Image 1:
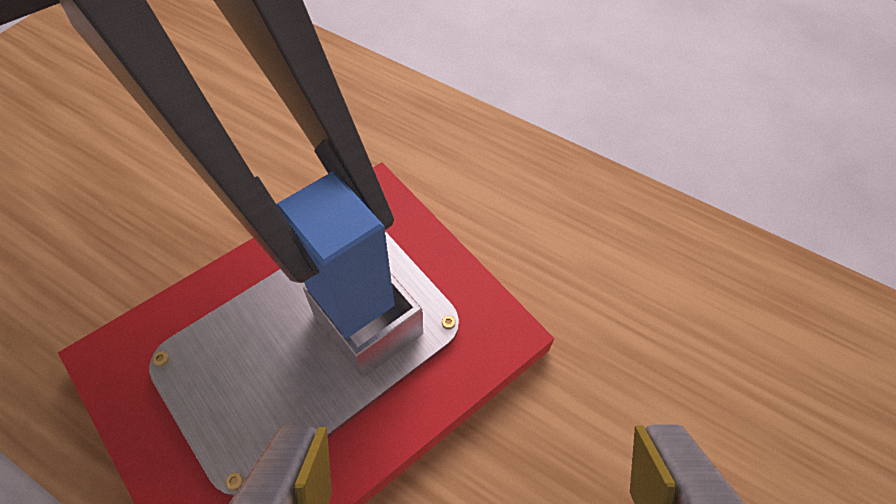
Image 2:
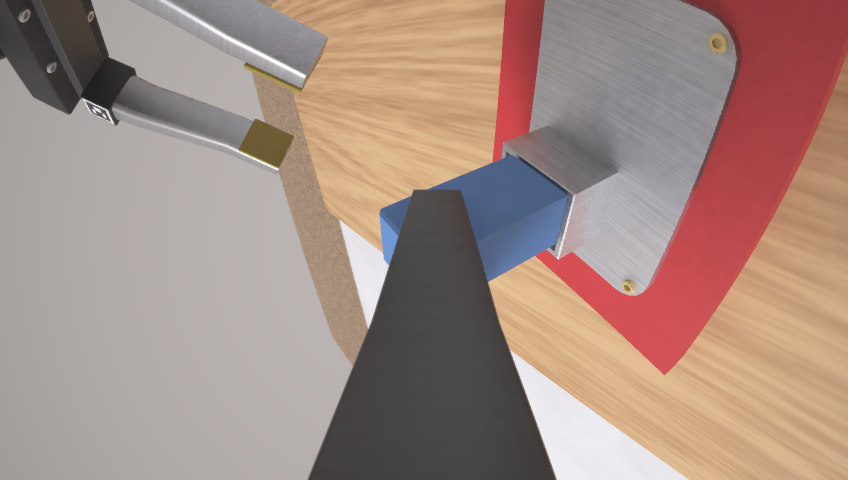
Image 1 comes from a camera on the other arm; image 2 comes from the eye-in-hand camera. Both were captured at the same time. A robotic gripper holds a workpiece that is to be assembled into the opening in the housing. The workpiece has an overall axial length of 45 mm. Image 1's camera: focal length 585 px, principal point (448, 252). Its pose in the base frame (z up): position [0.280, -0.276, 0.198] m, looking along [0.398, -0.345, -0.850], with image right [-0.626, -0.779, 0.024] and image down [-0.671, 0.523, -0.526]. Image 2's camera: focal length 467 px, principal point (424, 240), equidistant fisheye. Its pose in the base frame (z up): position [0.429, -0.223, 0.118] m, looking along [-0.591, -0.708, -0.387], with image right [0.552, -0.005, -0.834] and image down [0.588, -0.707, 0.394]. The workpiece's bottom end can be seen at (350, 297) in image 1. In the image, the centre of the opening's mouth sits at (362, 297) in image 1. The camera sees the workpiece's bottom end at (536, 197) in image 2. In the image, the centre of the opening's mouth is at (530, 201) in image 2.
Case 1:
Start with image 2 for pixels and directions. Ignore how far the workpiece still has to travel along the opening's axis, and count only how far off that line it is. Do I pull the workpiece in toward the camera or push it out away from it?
Push it out away from the camera, 4 mm.

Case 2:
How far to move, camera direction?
4 mm away from the camera.

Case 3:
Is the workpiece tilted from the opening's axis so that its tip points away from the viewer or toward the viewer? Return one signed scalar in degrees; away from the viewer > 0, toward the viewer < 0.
0

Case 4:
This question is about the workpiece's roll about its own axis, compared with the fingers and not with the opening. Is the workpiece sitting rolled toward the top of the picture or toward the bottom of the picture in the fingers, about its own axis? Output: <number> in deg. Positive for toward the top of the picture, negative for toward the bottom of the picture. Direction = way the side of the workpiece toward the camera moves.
0

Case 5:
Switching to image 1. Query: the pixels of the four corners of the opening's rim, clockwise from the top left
(311, 288), (365, 252), (413, 307), (357, 347)

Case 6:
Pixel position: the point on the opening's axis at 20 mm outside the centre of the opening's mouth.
(354, 265)

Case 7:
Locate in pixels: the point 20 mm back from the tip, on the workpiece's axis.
(341, 265)

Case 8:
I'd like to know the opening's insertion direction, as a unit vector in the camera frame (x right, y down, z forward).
[-0.02, 0.53, 0.85]

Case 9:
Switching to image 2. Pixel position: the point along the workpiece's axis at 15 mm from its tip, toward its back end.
(497, 216)

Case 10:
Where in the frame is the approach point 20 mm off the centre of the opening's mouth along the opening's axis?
(477, 227)

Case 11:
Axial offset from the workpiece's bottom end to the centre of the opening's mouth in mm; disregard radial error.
0 mm

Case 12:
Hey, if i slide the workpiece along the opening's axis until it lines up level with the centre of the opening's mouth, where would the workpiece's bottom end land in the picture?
(537, 197)

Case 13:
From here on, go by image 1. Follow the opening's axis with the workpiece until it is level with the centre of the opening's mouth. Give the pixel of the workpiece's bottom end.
(350, 297)
